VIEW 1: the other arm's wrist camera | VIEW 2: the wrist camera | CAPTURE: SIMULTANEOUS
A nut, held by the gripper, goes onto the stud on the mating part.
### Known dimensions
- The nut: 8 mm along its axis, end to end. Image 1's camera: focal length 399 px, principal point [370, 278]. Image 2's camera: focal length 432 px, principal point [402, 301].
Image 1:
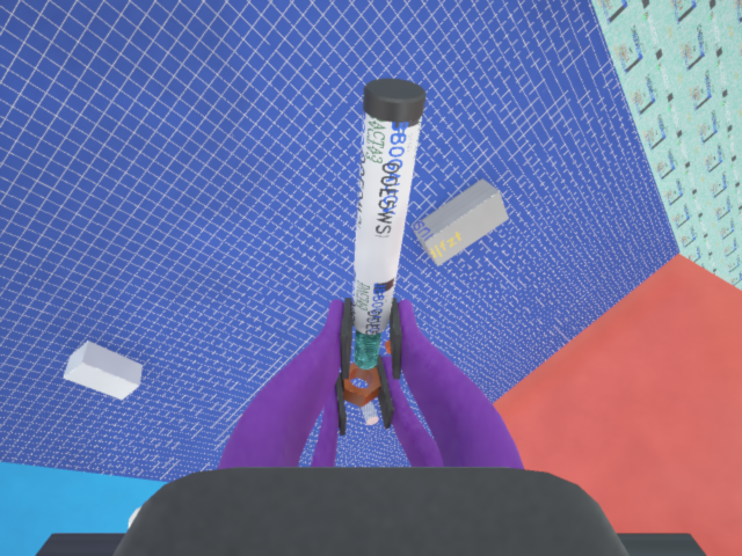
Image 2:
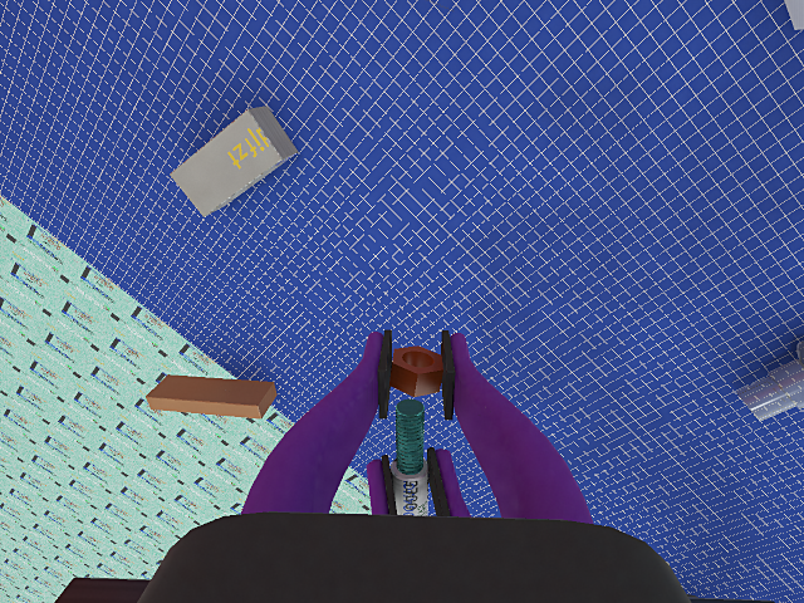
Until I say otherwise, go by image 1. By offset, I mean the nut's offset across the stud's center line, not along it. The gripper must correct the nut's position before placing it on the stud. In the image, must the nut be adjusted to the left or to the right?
To the right

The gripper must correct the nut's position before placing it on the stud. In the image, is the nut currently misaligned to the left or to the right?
To the left

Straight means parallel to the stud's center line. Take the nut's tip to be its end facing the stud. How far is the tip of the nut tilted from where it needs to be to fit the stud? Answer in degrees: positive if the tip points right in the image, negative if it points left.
+7°

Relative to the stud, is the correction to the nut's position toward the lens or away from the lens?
Away from the lens

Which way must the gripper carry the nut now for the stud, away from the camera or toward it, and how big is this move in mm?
Away from the camera, 1.9 mm.

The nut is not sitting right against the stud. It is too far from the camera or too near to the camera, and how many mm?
Too near to the camera, by 1.9 mm.
